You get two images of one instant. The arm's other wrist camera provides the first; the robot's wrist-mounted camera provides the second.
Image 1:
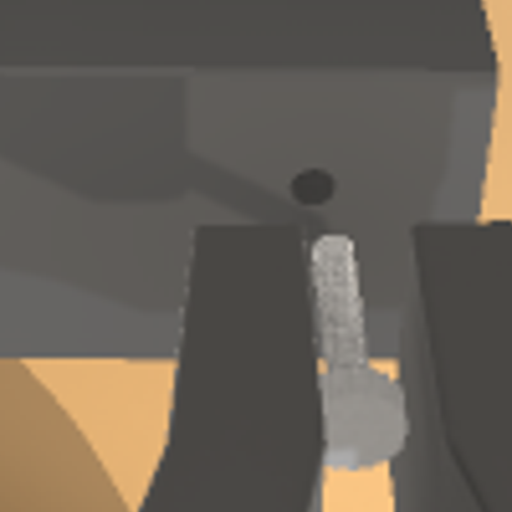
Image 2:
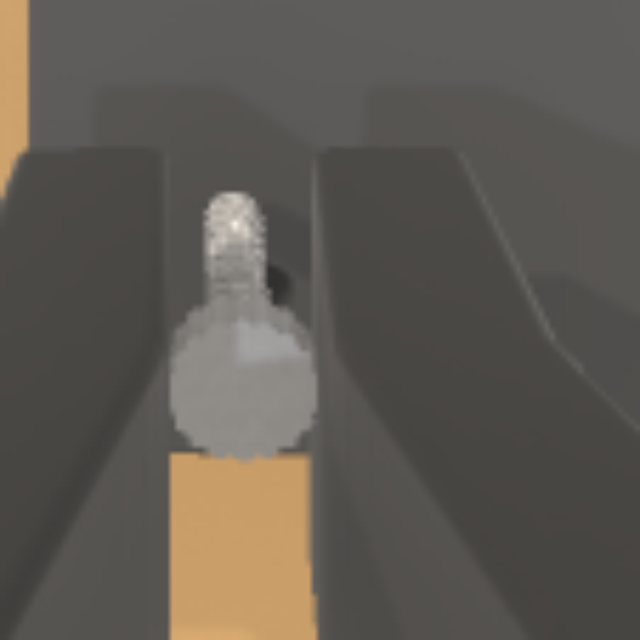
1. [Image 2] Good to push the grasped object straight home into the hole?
Not yet. Shift the grasped object 1 mm right and 5 mm farther from the camera. Then push it straight in.
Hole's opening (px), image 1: (312, 187)
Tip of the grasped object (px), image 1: (332, 248)
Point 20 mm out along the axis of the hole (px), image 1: (334, 379)
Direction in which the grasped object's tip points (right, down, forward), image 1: [-0.01, -0.56, 0.83]
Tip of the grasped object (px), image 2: (233, 217)
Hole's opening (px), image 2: (263, 291)
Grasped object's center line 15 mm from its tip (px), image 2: (240, 351)
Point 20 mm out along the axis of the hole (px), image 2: (277, 485)
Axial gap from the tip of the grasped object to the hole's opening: 1 mm
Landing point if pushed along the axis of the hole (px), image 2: (233, 208)
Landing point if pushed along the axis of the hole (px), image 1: (331, 239)
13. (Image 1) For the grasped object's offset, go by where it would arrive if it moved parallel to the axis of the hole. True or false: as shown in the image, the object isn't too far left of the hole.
True
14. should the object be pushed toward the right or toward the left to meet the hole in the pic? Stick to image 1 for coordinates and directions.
toward the left
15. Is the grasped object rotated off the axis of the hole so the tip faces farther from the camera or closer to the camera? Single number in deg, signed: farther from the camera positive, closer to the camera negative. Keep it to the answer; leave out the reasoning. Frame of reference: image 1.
0
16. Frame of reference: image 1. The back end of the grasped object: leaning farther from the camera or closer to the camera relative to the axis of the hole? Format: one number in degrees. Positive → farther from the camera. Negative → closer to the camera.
0
